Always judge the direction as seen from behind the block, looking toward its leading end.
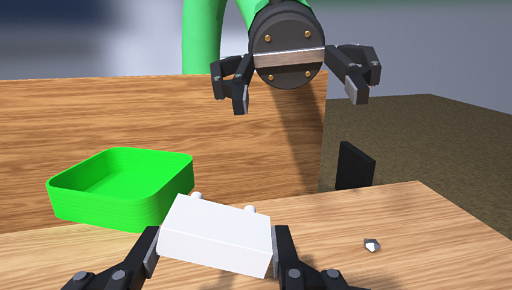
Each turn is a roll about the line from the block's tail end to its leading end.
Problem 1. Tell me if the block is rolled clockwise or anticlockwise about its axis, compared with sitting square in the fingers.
Clockwise
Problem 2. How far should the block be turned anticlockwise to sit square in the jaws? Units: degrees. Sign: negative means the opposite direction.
+16.6
